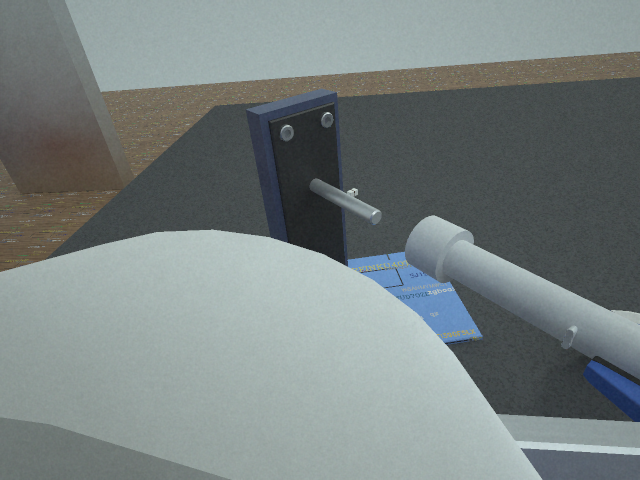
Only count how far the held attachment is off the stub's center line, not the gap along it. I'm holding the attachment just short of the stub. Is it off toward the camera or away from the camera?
It's off away from the camera.

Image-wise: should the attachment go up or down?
Down
